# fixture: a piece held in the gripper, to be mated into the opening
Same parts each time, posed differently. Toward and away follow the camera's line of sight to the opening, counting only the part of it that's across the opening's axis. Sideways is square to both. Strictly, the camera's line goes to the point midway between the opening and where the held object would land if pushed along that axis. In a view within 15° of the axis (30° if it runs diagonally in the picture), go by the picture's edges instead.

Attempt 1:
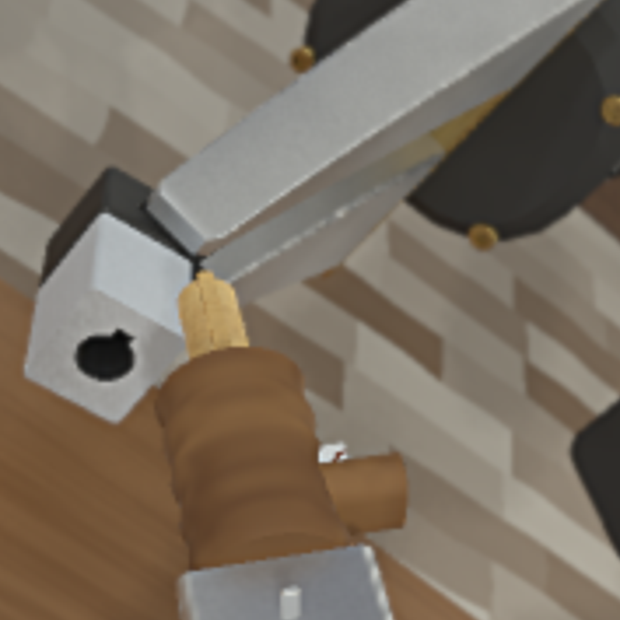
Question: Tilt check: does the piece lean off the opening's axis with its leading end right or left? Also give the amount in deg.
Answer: 11.4° left

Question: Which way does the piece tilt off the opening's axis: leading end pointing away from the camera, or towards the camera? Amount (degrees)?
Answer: 6.1° towards

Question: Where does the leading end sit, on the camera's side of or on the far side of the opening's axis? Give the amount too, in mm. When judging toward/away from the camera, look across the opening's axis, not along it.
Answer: 14.6 mm to the camera's side

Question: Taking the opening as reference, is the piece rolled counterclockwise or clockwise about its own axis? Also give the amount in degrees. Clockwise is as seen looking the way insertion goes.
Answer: 38.0° counterclockwise

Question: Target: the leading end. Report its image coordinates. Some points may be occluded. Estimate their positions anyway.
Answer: [205, 298]

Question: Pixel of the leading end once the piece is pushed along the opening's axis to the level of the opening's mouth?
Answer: [207, 249]

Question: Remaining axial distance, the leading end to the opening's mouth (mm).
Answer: 8.6 mm

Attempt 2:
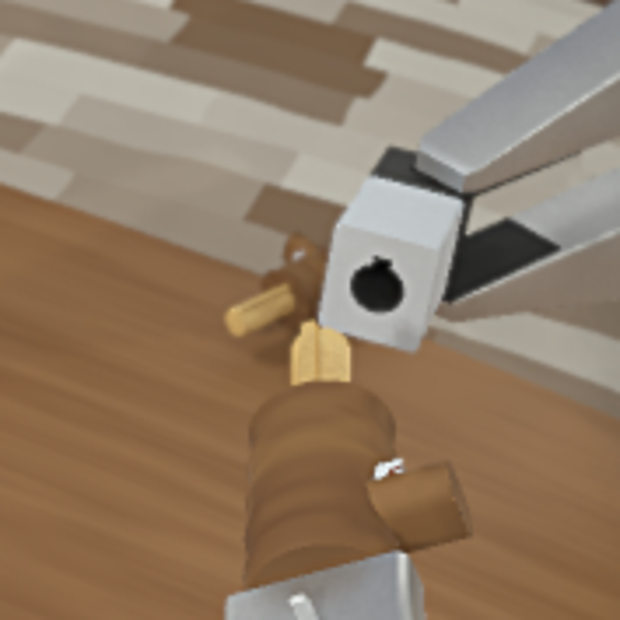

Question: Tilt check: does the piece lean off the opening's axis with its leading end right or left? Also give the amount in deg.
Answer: 17.2° left

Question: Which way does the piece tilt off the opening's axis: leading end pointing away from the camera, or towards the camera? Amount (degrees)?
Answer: 0.3° towards

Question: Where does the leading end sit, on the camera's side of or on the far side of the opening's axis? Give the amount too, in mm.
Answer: 6.3 mm to the camera's side

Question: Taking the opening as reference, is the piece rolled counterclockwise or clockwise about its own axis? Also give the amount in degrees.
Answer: 28.5° counterclockwise

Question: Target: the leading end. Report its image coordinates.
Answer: [321, 348]

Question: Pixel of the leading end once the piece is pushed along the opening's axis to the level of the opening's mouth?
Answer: [384, 237]

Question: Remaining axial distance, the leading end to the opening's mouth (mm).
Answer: 26.7 mm

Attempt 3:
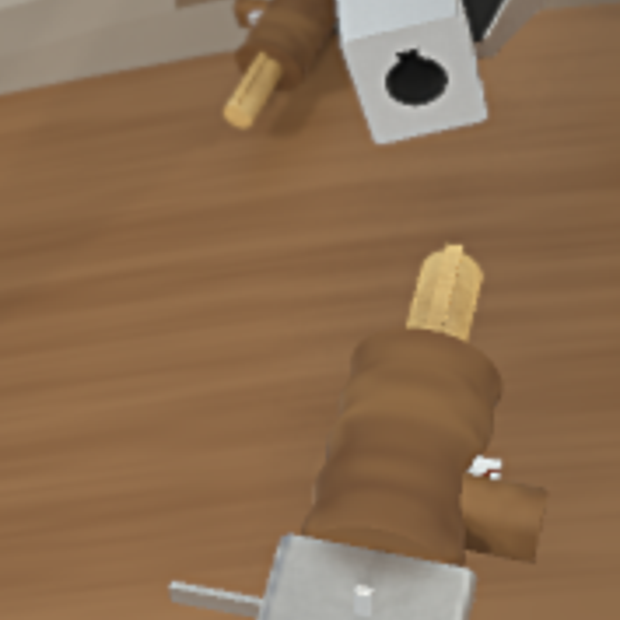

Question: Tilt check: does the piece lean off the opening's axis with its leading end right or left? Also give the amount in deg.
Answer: 16.0° right

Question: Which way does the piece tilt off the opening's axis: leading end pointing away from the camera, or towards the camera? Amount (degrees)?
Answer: 1.5° towards

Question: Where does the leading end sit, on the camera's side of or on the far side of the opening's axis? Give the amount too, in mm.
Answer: 4.7 mm to the far side

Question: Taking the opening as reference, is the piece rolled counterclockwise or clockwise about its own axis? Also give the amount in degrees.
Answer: 16.4° clockwise

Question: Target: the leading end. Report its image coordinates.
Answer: [452, 270]

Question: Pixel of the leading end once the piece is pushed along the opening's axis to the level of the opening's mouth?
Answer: [428, 116]

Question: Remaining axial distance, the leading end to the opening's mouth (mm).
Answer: 24.3 mm

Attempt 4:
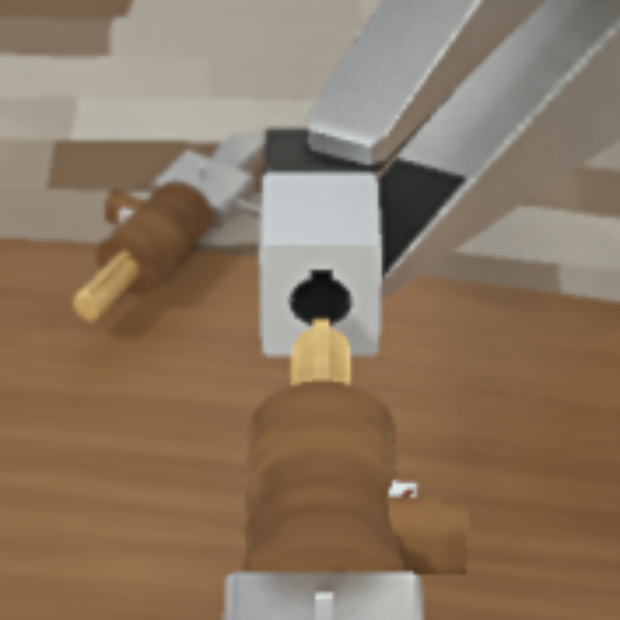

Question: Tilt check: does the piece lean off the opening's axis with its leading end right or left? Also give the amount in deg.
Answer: 0.0°

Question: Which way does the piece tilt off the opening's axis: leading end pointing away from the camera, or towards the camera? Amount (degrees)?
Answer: 0.0°

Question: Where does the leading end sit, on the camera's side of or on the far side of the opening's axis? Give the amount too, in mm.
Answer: 0.0 mm

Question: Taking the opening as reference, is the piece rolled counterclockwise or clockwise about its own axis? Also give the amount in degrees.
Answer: 0.0°

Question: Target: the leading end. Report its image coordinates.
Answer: [321, 348]

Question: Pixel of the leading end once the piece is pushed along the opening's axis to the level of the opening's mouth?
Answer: [320, 301]

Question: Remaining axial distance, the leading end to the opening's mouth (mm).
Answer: 8.1 mm

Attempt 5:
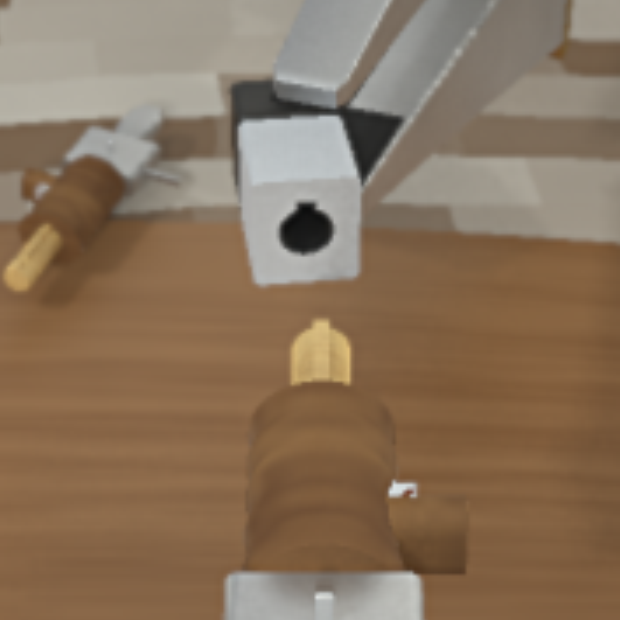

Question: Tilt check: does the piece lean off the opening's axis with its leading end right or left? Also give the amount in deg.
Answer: 7.3° right

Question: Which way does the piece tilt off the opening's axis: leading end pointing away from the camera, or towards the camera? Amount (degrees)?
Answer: 2.1° away

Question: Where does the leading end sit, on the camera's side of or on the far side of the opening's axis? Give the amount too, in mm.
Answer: 4.5 mm to the camera's side

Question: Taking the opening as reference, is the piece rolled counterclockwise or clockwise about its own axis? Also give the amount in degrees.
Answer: 0.0°

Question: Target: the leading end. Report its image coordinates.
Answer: [321, 348]

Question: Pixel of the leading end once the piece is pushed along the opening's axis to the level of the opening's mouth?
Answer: [286, 202]

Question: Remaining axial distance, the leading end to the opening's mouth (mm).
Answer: 27.6 mm

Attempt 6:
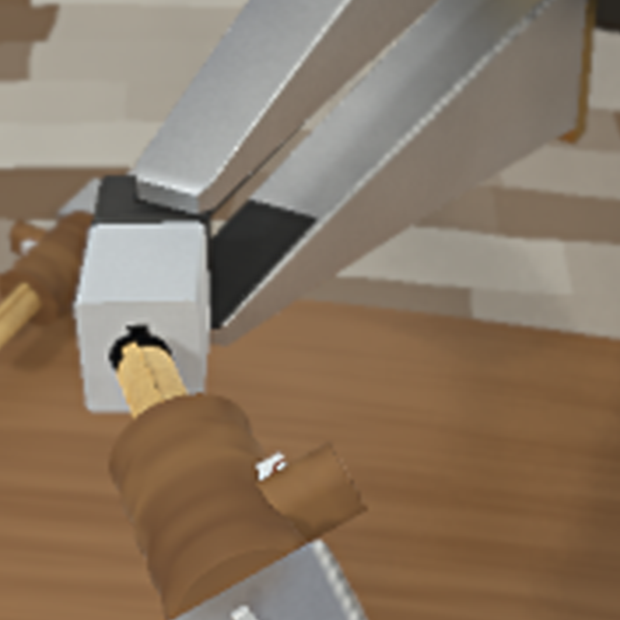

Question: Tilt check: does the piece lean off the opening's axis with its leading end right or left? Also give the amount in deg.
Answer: 18.2° left

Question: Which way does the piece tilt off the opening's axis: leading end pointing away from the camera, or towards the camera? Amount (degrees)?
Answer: 3.6° away

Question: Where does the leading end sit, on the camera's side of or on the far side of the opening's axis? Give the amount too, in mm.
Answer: 2.1 mm to the camera's side

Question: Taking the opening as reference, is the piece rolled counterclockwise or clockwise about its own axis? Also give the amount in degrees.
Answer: 23.3° counterclockwise

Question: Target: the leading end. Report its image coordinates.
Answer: [144, 369]

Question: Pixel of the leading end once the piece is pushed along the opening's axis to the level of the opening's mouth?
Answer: [147, 341]

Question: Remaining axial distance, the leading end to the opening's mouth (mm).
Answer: 4.6 mm

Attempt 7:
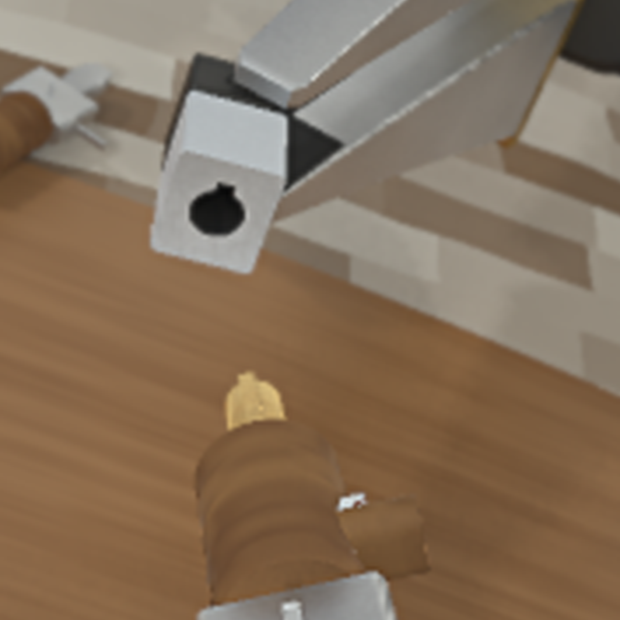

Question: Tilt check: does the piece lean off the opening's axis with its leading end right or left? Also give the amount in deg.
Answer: 6.8° left

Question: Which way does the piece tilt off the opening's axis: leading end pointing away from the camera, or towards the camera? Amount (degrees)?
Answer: 7.7° away

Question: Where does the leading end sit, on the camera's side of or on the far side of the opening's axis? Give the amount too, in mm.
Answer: 3.9 mm to the far side

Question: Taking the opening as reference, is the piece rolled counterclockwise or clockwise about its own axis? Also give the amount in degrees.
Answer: 27.9° counterclockwise

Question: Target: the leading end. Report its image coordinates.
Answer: [252, 403]

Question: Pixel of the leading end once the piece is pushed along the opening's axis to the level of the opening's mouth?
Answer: [259, 244]

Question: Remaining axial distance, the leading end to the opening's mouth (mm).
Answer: 29.2 mm

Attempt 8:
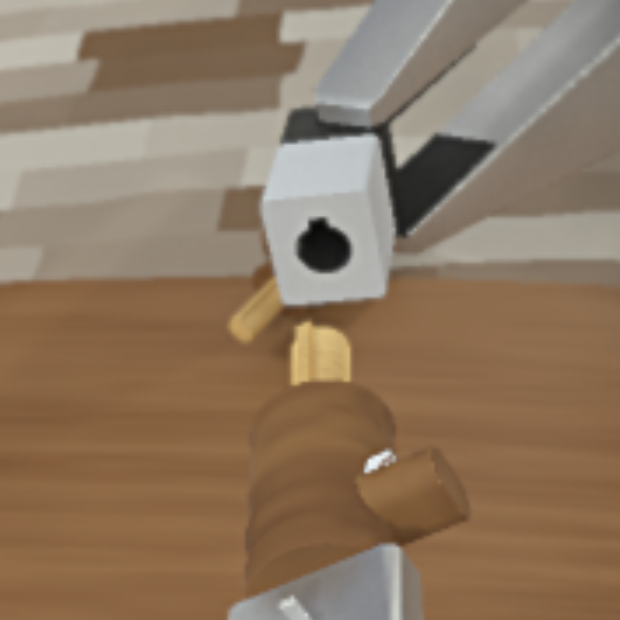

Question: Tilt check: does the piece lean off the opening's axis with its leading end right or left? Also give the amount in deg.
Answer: 7.1° left

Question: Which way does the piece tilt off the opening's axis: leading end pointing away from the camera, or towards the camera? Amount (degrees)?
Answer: 1.9° towards

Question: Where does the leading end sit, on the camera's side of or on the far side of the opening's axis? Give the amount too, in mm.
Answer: 3.8 mm to the camera's side

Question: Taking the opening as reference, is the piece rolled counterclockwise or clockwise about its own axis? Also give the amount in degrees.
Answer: 19.3° counterclockwise

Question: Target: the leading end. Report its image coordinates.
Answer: [321, 348]

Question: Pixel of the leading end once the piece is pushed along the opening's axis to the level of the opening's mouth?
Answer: [346, 224]

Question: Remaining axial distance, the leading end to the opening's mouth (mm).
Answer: 25.5 mm
